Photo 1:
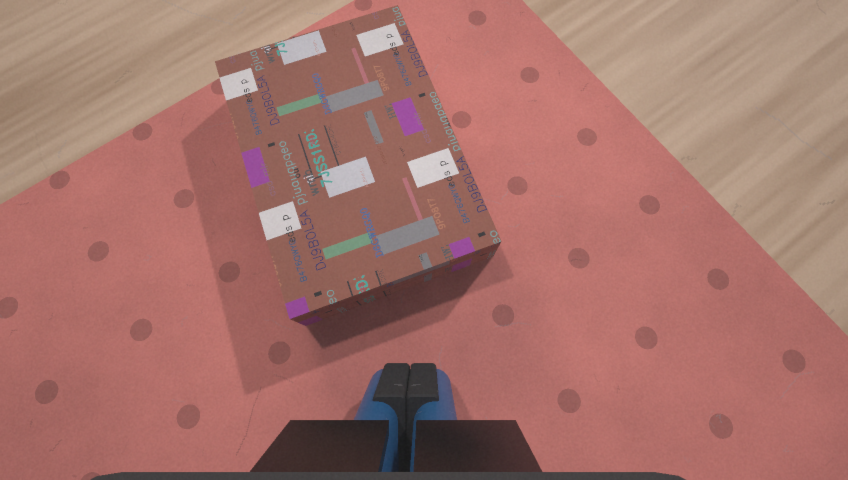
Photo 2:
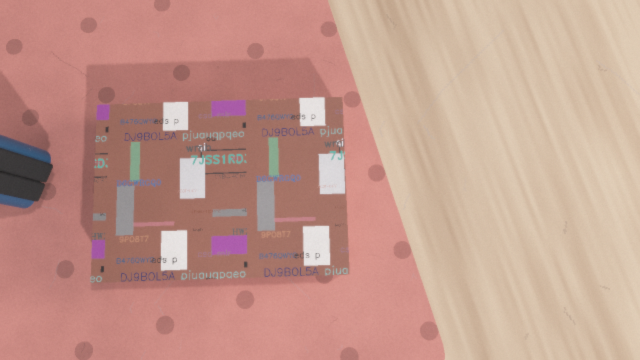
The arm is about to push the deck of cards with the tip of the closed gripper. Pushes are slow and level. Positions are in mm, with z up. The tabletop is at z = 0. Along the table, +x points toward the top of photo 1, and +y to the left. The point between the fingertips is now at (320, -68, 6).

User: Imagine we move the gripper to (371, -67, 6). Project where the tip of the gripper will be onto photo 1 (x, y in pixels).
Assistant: (409, 241)

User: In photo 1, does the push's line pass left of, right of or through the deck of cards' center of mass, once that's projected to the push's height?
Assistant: Right of it

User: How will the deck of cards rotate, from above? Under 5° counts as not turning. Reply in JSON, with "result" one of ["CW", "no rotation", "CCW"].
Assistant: {"result": "CCW"}
